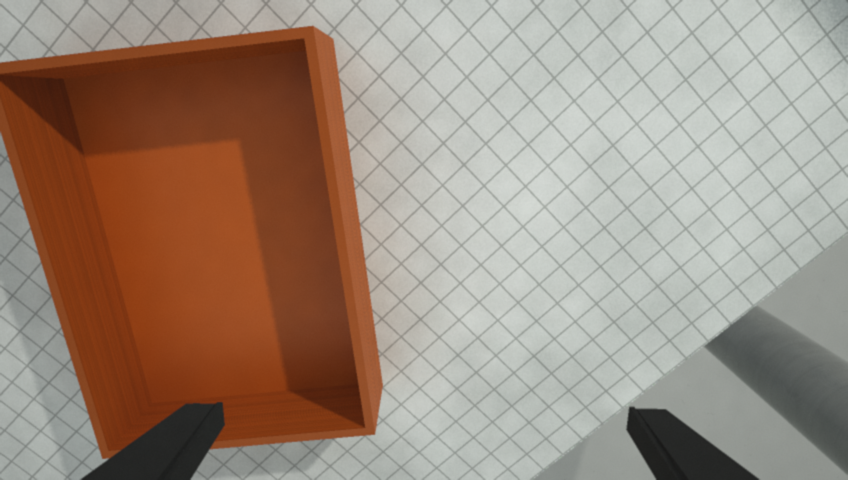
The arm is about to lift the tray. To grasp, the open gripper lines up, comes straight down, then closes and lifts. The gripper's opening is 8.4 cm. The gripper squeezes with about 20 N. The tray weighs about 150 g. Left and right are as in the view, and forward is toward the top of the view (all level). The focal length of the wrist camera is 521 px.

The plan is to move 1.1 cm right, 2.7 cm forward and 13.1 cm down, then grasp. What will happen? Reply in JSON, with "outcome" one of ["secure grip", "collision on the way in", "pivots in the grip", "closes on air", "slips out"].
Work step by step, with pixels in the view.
Open fingertips: (357, 186) and (549, 188)
Their height above the table: 2.3 cm
Way in: a finger hits the tray at (339, 199).
Answer: {"outcome": "collision on the way in"}
